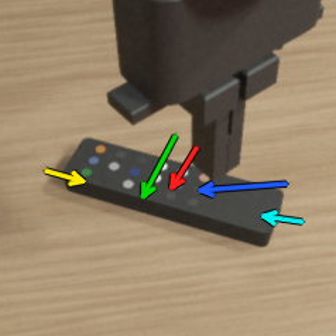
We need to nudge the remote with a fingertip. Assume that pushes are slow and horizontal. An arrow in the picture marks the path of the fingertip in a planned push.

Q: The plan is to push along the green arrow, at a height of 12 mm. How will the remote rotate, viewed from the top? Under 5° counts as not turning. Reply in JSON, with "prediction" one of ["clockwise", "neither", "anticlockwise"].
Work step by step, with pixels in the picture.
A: The push goes from (175, 136) to (143, 196).
In the picture, it goes mostly down.
The center of mass is at (171, 190).
The push's line passes left of the center of mass.
Pushing down, left of the center of mass, turns it counterclockwise.
Answer: {"prediction": "anticlockwise"}
